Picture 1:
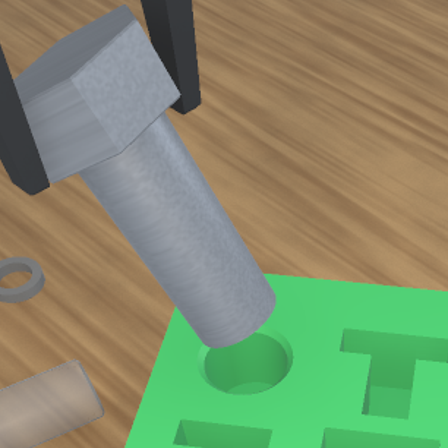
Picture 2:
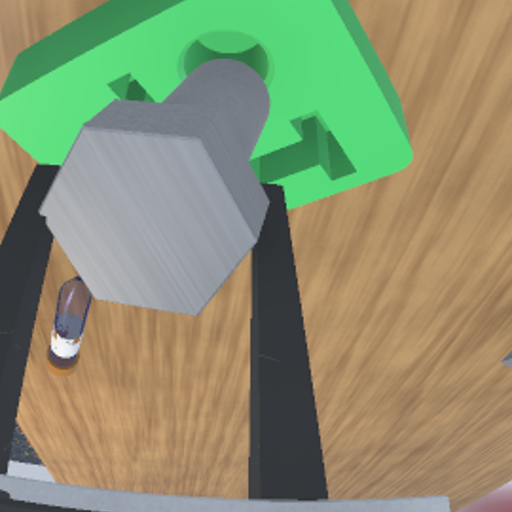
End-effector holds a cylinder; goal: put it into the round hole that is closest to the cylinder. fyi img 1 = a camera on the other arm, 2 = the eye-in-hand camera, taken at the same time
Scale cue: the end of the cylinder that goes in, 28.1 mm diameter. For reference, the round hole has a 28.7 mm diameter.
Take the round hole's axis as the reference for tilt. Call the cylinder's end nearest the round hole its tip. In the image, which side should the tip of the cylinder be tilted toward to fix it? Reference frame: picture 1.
Left

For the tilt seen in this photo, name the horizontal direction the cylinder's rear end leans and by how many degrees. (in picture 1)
Left, 23°

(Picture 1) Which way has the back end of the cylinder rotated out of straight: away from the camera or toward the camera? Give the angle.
Away from the camera, 12°

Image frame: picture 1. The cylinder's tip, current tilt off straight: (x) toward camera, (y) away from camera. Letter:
x
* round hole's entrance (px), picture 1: [245, 358]
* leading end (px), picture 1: [237, 316]
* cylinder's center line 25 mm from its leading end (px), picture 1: [194, 252]
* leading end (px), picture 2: [225, 102]
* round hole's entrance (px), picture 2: [225, 69]
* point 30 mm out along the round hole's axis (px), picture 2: [222, 132]
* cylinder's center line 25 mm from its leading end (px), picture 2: [207, 129]
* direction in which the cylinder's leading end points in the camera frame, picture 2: [0.17, -0.37, 0.91]
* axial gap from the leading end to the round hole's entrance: 17.5 mm
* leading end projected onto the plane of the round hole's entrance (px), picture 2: [227, 67]
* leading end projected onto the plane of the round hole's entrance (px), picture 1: [244, 355]

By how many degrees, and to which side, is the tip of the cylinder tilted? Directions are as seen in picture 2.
11° to the right

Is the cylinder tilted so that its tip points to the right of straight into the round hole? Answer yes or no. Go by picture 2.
yes
